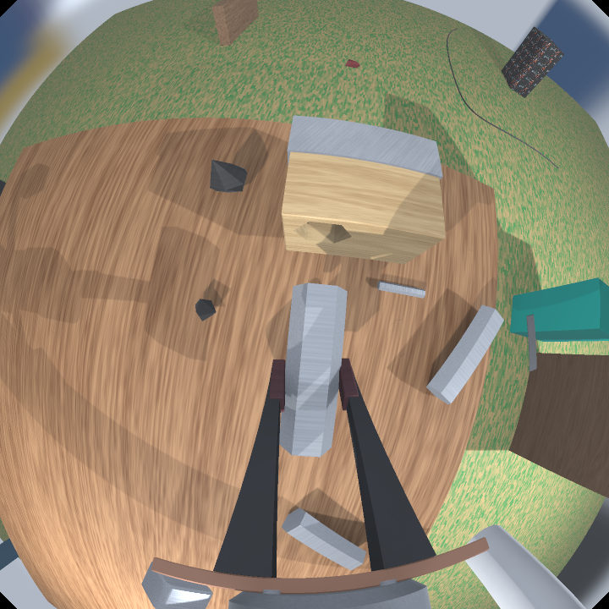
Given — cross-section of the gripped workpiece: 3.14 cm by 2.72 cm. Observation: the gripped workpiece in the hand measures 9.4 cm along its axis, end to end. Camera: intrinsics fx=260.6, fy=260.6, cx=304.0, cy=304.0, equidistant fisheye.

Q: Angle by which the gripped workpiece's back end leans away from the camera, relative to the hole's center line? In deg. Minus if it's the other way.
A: 0
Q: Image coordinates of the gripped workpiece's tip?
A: [320, 288]
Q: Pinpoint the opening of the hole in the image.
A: [322, 233]
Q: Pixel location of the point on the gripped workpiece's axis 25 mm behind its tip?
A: [316, 332]
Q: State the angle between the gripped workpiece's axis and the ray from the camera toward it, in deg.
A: 80 degrees
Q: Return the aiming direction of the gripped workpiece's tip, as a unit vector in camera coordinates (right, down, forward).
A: [0.09, -0.99, 0.10]
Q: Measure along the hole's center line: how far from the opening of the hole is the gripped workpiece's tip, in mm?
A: 34.0 mm
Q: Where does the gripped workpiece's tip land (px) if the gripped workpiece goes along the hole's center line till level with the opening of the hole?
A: [324, 233]
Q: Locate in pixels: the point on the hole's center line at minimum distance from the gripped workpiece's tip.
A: [318, 288]
